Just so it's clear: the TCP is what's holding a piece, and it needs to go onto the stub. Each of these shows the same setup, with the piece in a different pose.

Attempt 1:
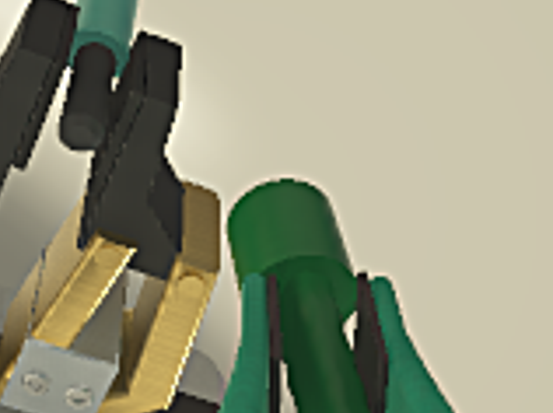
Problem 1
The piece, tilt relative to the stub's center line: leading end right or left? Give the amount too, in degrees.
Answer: left, 8.7 deg
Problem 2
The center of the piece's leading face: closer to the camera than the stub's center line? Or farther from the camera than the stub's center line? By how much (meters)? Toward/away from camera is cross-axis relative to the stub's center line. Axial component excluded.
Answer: farther, 0.011 m
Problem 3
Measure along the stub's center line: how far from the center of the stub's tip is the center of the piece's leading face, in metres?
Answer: 0.003 m

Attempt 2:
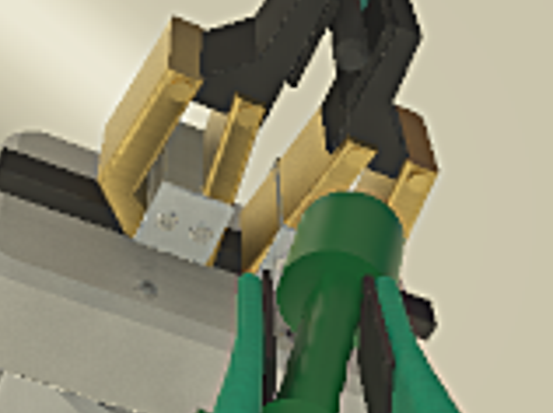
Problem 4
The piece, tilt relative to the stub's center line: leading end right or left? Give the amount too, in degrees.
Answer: right, 10.3 deg
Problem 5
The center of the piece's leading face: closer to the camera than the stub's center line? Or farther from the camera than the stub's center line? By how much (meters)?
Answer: closer, 0.001 m
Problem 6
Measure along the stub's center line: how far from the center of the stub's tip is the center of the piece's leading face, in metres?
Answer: 0.058 m
